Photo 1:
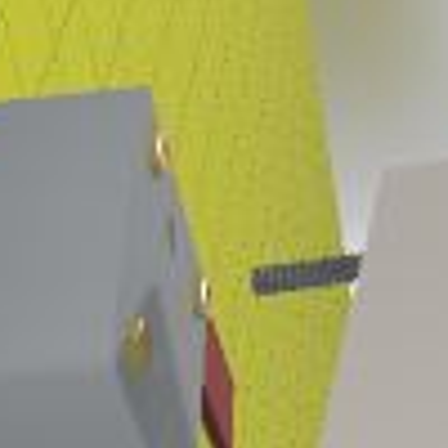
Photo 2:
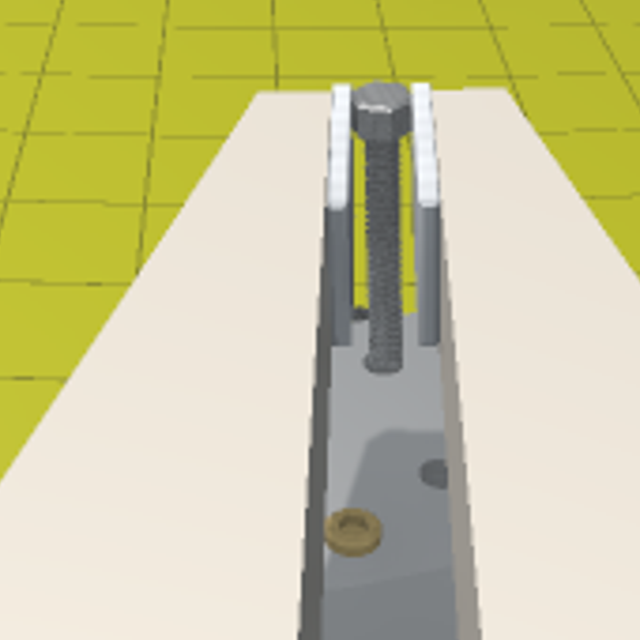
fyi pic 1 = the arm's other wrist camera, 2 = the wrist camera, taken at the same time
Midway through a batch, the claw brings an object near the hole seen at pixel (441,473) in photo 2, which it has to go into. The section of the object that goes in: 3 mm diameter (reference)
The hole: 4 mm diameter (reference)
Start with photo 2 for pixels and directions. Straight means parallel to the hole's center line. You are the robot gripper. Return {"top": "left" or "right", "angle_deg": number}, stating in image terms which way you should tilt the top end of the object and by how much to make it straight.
{"top": "right", "angle_deg": 3.2}
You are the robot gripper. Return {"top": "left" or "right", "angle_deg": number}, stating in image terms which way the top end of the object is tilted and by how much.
{"top": "left", "angle_deg": 3.2}
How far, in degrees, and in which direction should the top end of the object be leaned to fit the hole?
3.2° to the right
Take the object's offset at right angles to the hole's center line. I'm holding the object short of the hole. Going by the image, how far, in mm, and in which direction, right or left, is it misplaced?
5.6 mm, left
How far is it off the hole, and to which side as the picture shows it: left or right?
5.6 mm to the left
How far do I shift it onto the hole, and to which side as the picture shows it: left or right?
5.6 mm to the right
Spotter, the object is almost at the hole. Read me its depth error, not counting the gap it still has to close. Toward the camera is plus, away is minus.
-4.3 mm
